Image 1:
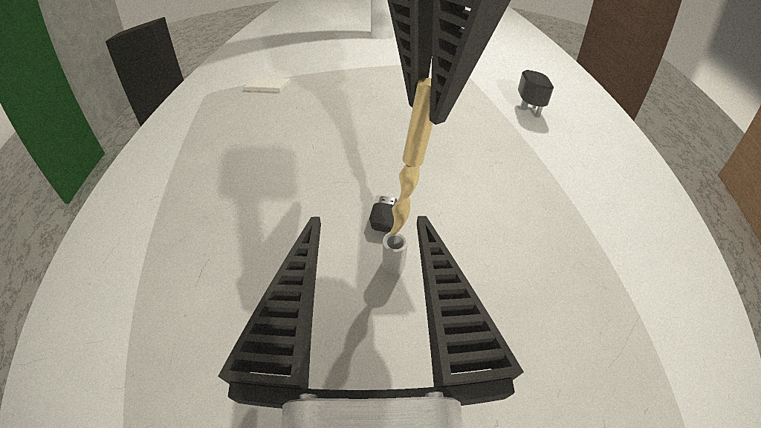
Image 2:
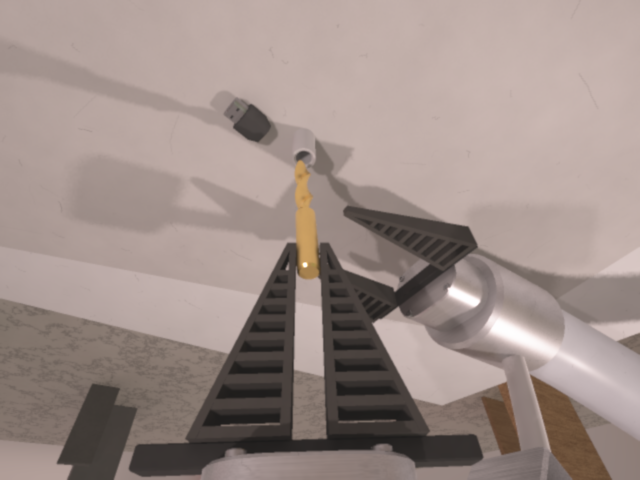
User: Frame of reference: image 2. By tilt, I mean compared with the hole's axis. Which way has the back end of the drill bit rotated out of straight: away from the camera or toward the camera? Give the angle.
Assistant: Toward the camera, 6°

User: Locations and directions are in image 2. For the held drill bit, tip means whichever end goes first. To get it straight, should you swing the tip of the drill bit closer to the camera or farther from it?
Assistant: closer

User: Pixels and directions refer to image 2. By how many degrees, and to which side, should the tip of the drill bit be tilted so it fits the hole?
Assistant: 2° to the right

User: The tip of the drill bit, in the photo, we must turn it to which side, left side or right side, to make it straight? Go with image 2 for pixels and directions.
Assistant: right

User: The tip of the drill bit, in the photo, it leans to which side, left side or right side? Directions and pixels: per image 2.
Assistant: left
